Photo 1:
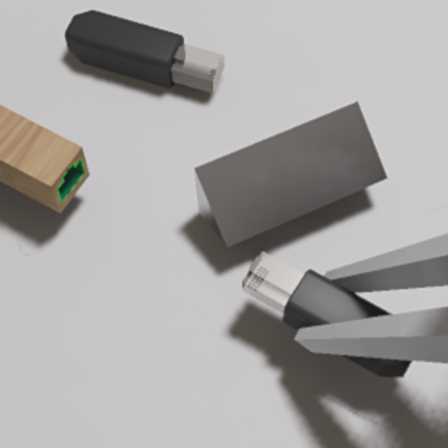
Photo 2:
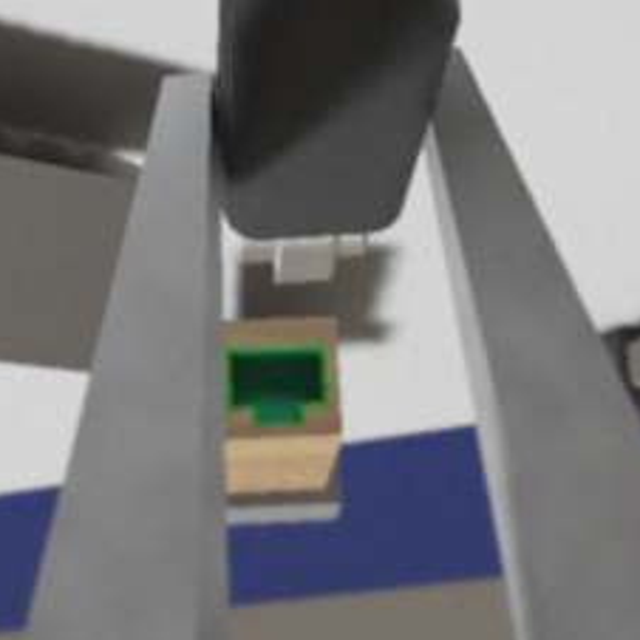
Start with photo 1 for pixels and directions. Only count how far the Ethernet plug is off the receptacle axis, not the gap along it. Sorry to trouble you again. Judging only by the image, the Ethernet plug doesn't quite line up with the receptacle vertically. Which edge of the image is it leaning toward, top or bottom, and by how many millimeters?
Top, 1.3 mm
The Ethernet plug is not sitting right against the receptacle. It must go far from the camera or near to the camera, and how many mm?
Far from the camera, by 1.5 mm.
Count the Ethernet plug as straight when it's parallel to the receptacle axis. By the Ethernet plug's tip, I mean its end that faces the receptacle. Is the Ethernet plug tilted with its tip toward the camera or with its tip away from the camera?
It's tilted 2.0° with its tip toward the camera.
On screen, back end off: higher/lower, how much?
Lower, 1.5°
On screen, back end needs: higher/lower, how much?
Higher, 1.5°
